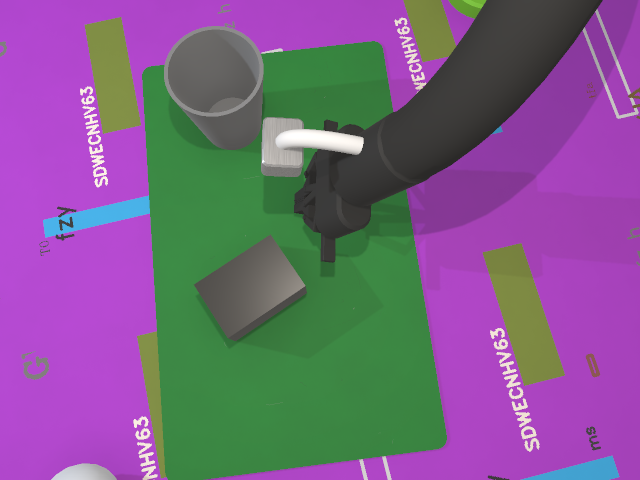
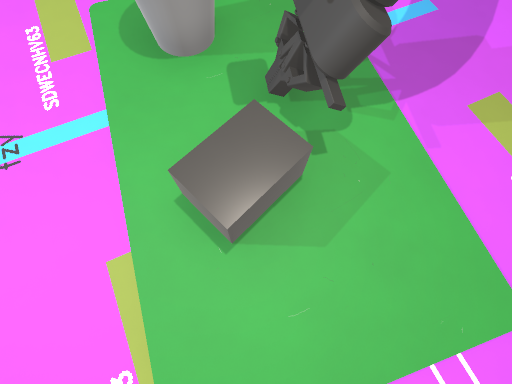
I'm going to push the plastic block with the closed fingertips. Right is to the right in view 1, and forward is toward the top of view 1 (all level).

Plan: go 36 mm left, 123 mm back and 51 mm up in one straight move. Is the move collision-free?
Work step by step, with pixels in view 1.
Path of the gripper's tip: (301, 204) to (257, 324)
Height above the table: 10 mm to 61 mm
After 48 mm, a finger hits the plastic block at (279, 250).
Answer: No
